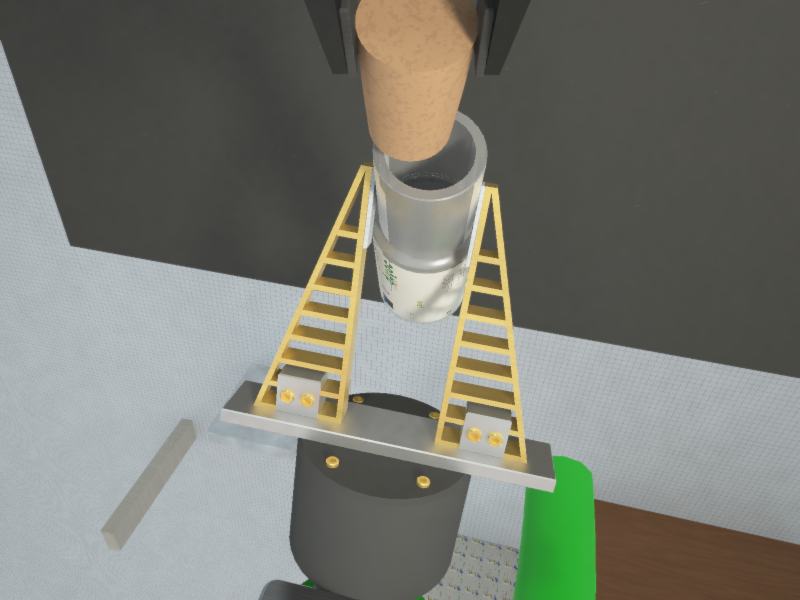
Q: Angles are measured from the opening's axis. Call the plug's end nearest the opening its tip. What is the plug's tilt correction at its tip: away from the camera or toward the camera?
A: The tip needs 2° toward the camera.

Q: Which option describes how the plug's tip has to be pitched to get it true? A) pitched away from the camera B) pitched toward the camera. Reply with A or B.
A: B

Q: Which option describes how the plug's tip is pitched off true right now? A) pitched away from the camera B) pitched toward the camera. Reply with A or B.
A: A

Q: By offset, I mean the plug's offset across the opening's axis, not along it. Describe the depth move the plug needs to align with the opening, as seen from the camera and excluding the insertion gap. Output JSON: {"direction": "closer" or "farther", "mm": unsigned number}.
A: {"direction": "closer", "mm": 4.0}

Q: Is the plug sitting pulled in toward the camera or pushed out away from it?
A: Pushed out away from the camera, 4.0 mm.

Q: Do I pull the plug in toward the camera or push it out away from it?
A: Pull it in toward the camera, 4.0 mm.

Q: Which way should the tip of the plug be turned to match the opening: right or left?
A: Right

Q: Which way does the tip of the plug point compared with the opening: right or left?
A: Left

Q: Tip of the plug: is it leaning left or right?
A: Left.

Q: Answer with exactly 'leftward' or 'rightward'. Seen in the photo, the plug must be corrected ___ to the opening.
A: rightward

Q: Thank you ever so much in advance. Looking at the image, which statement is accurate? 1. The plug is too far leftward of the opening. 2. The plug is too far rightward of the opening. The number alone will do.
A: 1

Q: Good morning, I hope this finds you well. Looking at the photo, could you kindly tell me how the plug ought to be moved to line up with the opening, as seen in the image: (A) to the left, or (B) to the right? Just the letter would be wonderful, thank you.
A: B
